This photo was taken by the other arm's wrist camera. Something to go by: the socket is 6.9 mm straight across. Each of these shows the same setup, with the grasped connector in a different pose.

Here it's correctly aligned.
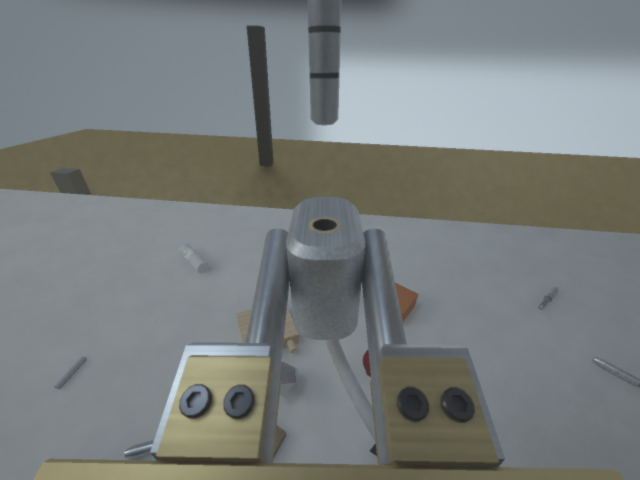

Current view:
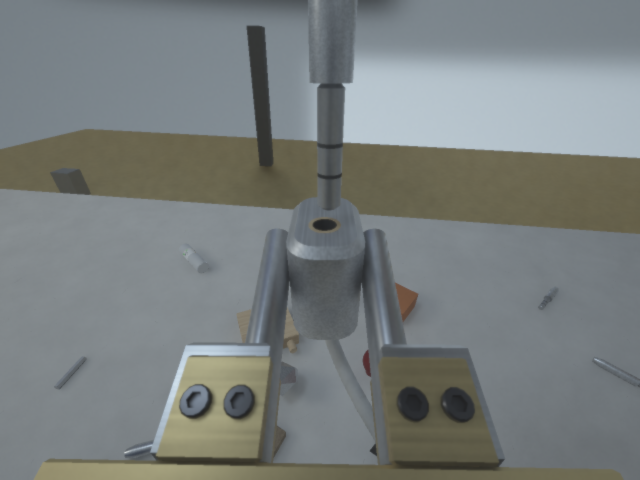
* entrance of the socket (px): (324, 224)
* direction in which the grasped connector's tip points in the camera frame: [0.00, 0.85, 0.52]

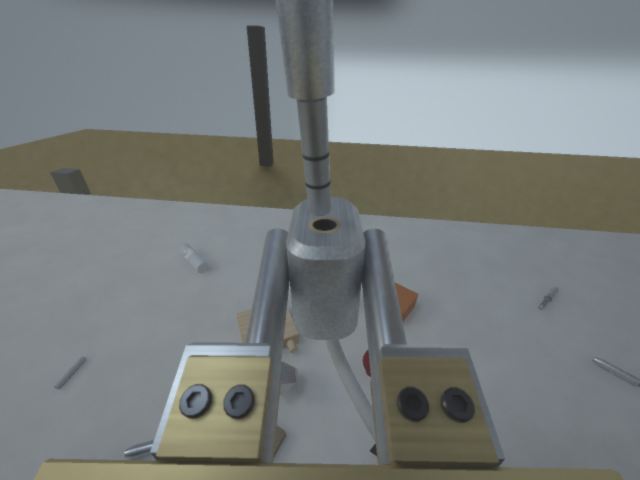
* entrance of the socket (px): (324, 224)
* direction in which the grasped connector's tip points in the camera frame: [0.06, 0.74, 0.67]

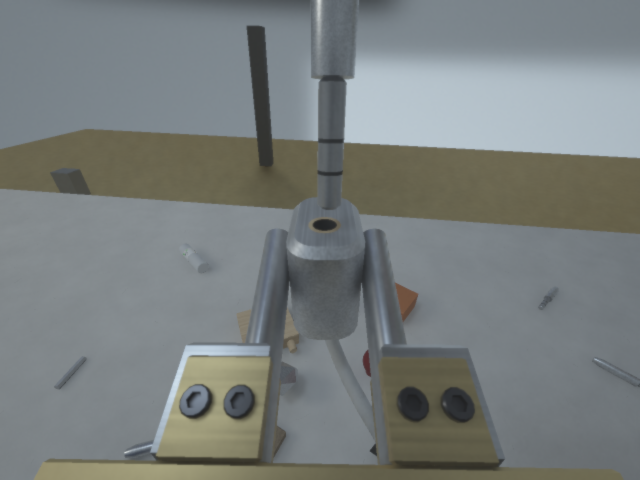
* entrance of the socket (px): (324, 224)
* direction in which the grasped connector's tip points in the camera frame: [-0.01, 0.90, 0.43]

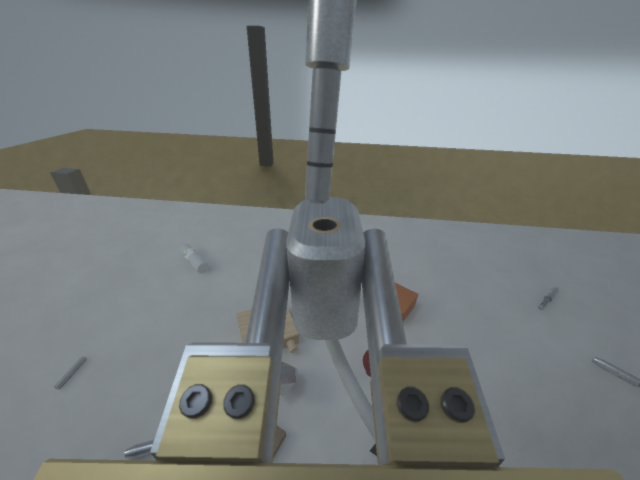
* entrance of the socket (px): (324, 224)
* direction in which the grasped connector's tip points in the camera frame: [-0.08, 0.93, 0.37]

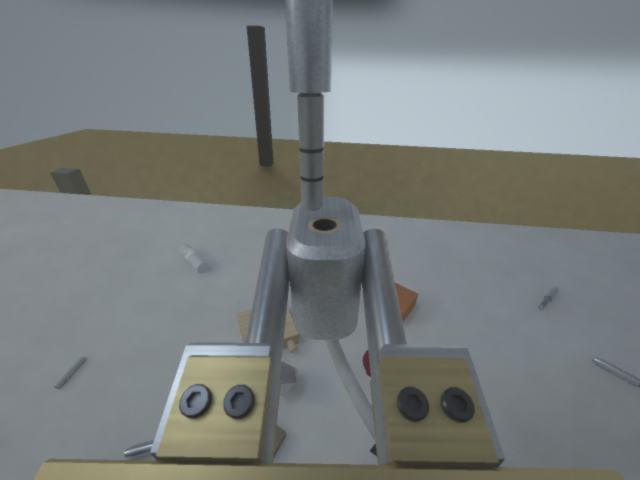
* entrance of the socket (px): (324, 224)
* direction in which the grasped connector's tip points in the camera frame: [0.00, 0.85, 0.53]
